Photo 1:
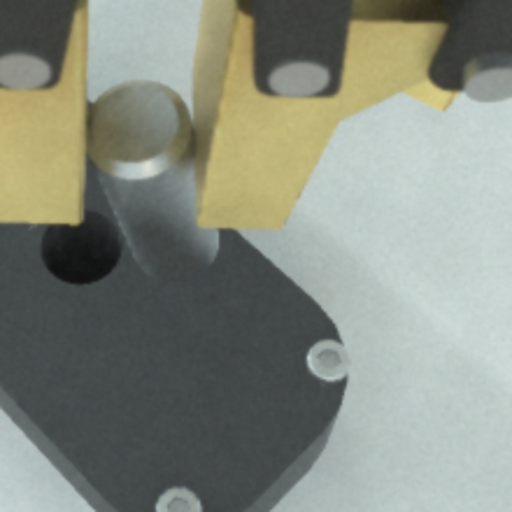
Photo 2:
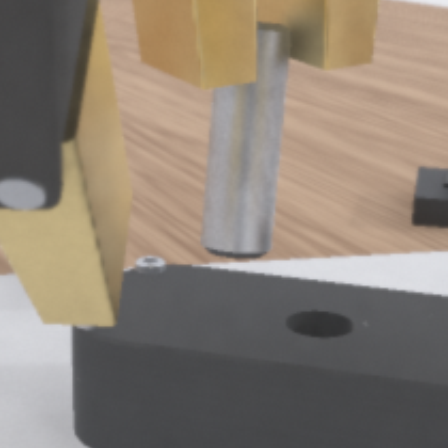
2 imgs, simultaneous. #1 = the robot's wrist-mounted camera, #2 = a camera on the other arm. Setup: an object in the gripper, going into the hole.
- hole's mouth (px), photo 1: [81, 246]
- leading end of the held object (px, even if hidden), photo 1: [176, 244]
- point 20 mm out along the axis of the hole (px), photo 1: [68, 180]
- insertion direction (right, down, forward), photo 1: [0.07, 0.49, 0.87]
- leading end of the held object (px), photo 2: [235, 252]
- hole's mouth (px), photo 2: [319, 323]
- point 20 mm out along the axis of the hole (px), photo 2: [326, 205]
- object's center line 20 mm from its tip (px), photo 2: [246, 124]
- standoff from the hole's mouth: 12 mm
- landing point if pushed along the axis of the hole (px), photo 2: [232, 326]
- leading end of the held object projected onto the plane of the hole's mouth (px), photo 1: [176, 282]
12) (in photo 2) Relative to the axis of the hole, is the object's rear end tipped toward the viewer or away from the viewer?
away
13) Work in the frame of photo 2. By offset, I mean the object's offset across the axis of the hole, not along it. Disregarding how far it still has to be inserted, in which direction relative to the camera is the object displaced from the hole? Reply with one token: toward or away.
toward
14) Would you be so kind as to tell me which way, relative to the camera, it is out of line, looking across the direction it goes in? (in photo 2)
Toward the camera
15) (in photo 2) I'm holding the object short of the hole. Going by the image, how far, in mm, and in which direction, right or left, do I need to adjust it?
14 mm, right
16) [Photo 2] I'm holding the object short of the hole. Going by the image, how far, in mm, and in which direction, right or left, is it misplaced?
14 mm, left
